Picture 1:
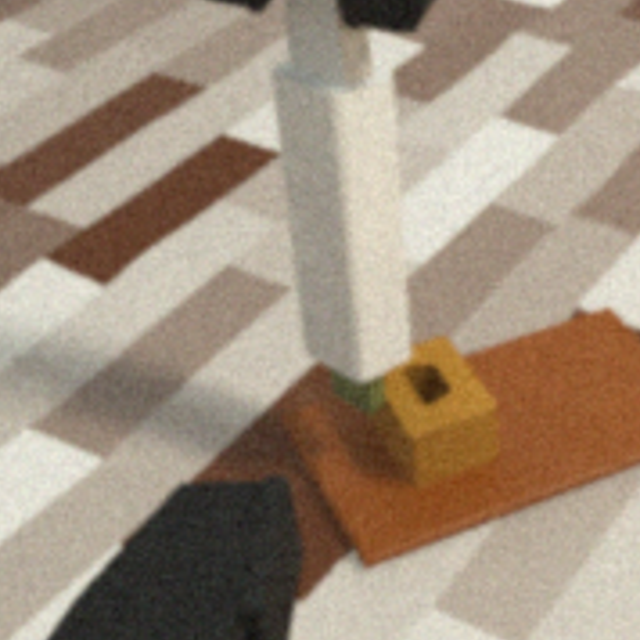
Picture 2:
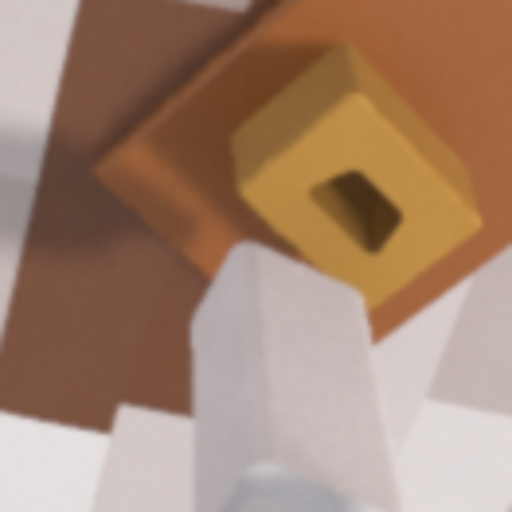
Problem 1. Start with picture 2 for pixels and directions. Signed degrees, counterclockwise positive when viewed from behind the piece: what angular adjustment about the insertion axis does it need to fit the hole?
-20
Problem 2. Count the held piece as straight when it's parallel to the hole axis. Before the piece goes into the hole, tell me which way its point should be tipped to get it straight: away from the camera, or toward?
Toward
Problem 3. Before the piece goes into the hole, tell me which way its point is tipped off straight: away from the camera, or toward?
Away
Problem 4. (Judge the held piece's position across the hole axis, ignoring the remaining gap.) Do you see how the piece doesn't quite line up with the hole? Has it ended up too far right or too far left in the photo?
It's ended up too far left.
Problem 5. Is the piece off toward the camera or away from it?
away
